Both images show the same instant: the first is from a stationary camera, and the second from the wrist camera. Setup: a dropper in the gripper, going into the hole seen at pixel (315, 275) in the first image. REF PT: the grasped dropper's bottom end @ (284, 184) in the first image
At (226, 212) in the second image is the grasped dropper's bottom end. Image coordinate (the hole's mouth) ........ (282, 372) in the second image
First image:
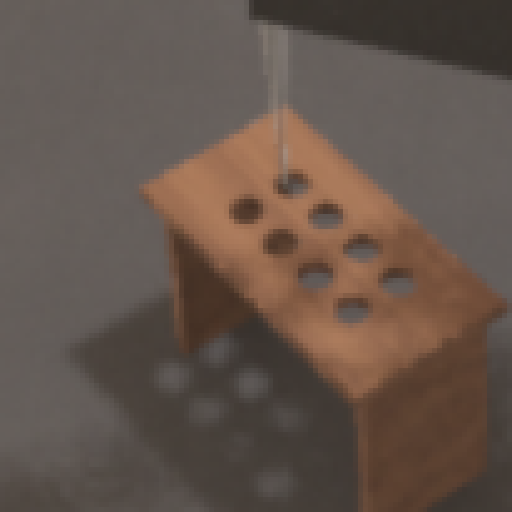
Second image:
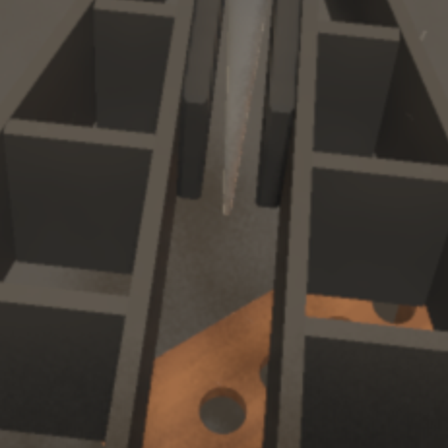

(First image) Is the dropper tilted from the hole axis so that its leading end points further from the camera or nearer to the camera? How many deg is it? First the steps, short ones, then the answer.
If it were straight, the dropper would be seen about 44° from end-on
It's seen about 44° from end-on
Its top leans 44 - 44 = 0°
Answer: 0 degrees
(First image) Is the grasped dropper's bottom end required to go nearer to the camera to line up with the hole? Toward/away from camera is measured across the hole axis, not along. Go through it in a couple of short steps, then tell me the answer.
The first image: leading end at (284, 184), hole at (315, 275)
The second image: leading end at (226, 212), hole at (282, 372)
Let g be the gap along the axis, d the offset away from the first image's camera, and s the offset to the right in the first image
s ≈ -4.7 mm
In the first image it looks 16.9 mm out along the axis: 0.67 g + 0.74 d = 16.9
In the second image it looks -11.8 mm across the axis (right is positive): 0.98 d + 0.19 s = -11.8
Solving: g = 37.5 mm, d = -11.1 mm
Answer: No
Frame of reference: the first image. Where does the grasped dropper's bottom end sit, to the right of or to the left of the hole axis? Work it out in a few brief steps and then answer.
Leading end at (284, 184), hole at (315, 275)
Gap along the axis ≈ 37.4 mm
Pushed straight in, it lands at (294, 320)
Its miss has a component of 24.3 px to the left
Scale that way ≈ 5.18 px/mm
Offset = 24.3 / 5.18 = 4.7 mm
Answer: Left
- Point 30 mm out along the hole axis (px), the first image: (309, 167)
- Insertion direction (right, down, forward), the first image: [0.07, 0.73, 0.68]
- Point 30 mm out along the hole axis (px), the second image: (301, 273)
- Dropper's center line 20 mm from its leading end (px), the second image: (235, 126)
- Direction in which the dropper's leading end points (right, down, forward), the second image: [-0.06, 0.73, 0.68]
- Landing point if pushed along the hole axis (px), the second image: (213, 341)
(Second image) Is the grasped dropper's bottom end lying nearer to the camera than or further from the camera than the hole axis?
Further
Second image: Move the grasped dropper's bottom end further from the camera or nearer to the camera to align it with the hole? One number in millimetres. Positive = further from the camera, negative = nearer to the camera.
-3.2
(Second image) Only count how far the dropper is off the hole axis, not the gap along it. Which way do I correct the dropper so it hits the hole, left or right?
right
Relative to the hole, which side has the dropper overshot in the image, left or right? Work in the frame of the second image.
Left
